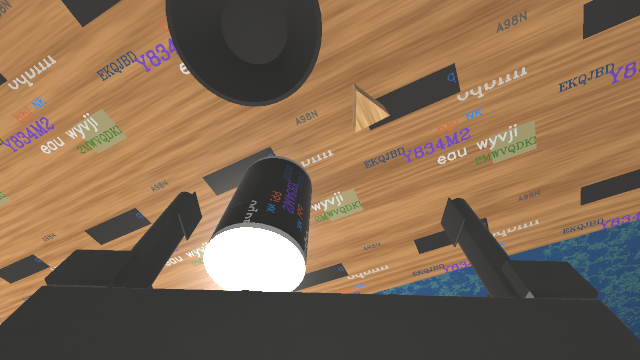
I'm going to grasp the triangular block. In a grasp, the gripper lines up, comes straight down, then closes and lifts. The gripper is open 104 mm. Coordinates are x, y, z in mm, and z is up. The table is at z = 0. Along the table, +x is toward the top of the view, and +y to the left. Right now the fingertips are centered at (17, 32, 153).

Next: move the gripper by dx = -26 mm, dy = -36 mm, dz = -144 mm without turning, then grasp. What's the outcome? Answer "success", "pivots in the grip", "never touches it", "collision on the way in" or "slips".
never touches it

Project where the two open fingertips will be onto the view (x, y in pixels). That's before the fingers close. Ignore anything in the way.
(306, 137) and (417, 139)

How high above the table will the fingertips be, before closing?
10 mm

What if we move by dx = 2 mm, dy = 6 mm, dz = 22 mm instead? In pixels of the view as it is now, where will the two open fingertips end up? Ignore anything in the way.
(154, 238) and (451, 245)

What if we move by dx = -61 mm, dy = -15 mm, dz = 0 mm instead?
(252, 297) and (445, 302)
